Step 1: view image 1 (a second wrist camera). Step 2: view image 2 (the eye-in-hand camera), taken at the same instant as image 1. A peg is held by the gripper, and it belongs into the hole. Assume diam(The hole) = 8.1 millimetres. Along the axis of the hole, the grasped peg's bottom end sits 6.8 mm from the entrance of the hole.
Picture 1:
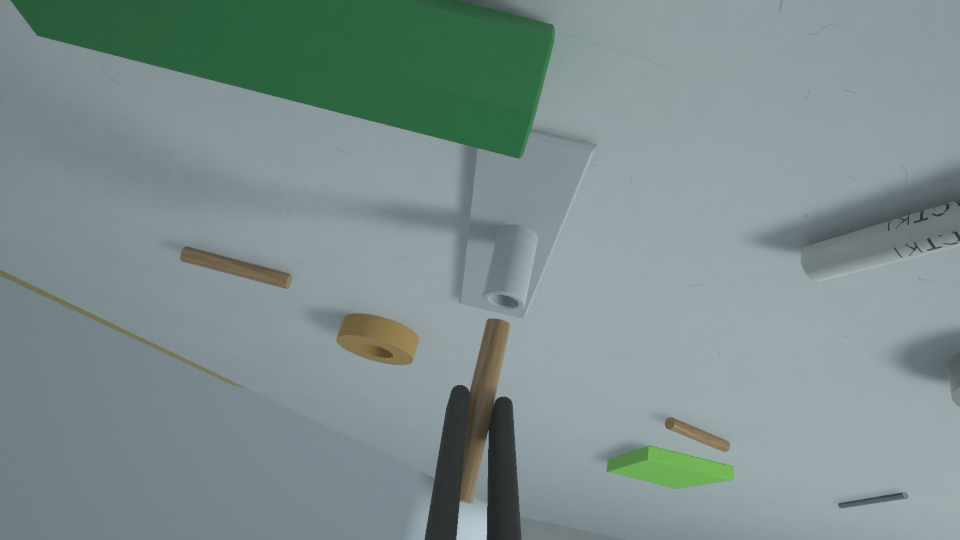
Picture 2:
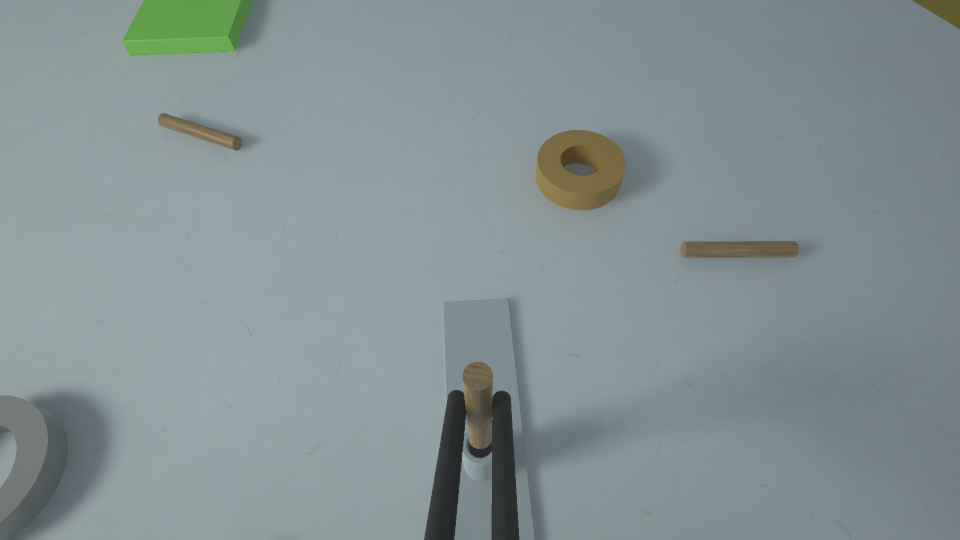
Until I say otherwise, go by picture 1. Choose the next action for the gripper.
It's lined up and straight, so push it straight in.
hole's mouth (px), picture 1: (503, 301)
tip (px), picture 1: (498, 323)
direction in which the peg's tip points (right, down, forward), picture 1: [0.22, -0.87, 0.43]
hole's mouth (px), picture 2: (480, 443)
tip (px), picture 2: (480, 437)
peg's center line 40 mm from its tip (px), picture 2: (478, 386)
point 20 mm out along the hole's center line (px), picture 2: (479, 423)
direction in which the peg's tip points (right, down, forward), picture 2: [0.01, 0.55, 0.83]
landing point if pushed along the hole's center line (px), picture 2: (480, 443)
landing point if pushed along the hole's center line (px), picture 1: (503, 301)
